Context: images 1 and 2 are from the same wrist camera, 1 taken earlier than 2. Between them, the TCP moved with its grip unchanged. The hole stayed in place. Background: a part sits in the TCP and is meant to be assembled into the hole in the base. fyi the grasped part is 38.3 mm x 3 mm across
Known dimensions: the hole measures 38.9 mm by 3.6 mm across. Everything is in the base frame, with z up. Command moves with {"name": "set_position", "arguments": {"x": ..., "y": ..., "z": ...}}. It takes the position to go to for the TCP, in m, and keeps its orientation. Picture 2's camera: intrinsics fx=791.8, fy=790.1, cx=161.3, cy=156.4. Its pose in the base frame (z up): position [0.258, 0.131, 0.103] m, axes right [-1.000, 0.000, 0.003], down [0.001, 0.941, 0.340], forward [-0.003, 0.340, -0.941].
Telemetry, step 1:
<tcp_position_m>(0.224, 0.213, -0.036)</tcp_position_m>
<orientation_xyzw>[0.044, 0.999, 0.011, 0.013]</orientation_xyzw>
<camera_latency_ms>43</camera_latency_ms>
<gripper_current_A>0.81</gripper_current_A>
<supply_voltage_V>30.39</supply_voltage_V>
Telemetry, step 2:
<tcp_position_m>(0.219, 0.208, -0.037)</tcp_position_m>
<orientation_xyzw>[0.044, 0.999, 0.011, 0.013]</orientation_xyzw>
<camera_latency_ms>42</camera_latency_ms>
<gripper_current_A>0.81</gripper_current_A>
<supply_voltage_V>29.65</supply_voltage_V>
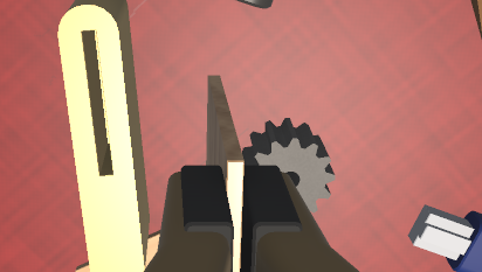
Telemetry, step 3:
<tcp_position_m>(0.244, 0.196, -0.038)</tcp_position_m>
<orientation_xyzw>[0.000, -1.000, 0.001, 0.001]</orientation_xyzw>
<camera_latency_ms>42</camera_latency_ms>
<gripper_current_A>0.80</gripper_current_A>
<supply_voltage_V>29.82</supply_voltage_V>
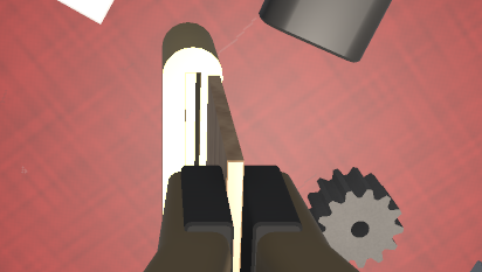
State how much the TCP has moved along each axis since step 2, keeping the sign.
(0.025, -0.012, -0.001)
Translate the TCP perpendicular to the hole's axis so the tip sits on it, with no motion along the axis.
{"name": "set_position", "arguments": {"x": 0.249, "y": 0.196, "z": -0.038}}
